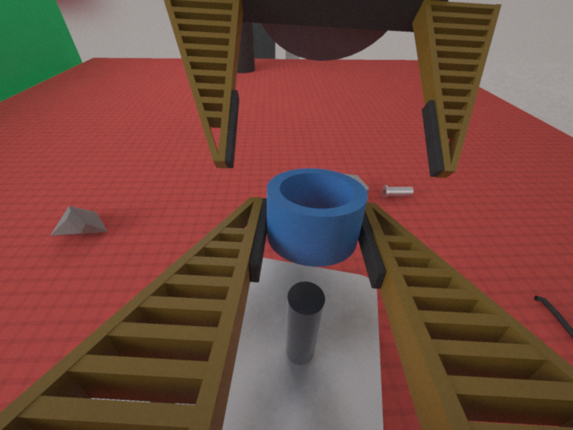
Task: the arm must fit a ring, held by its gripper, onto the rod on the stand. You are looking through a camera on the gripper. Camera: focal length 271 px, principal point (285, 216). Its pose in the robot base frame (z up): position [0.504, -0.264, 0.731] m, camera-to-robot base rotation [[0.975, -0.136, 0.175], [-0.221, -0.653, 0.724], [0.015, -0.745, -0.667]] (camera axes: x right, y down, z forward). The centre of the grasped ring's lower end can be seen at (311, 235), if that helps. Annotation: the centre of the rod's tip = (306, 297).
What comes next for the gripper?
Tilt the ring's rear end 8° toward the viewer, pivoting on its leading end. Shift the ring 3.1 mm toward the viewer. Then guide it straight on.
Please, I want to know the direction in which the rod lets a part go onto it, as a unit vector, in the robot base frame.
[0.00, 0.00, -1.00]
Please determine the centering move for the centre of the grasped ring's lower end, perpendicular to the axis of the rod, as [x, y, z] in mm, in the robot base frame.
[-0.6, -3.1, 0.0]
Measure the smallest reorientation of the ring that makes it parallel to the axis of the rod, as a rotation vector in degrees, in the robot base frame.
[7, -3, 0]
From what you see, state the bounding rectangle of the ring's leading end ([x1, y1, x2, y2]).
[267, 211, 356, 267]
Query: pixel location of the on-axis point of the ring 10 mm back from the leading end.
(314, 208)
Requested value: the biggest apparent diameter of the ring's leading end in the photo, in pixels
90
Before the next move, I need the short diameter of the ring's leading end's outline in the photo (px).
55
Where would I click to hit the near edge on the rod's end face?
(304, 314)
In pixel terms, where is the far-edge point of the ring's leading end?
(314, 211)
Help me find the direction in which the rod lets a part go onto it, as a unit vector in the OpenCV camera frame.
[-0.02, 0.74, 0.67]
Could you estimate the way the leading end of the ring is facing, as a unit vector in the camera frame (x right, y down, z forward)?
[-0.03, 0.83, 0.56]
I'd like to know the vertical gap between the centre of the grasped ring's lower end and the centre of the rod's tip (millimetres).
30.3
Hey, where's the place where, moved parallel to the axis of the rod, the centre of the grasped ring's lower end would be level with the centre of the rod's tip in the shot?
(305, 290)
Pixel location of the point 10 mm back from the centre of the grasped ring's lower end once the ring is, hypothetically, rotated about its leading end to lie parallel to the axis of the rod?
(314, 211)
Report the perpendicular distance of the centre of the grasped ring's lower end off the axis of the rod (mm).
3.2
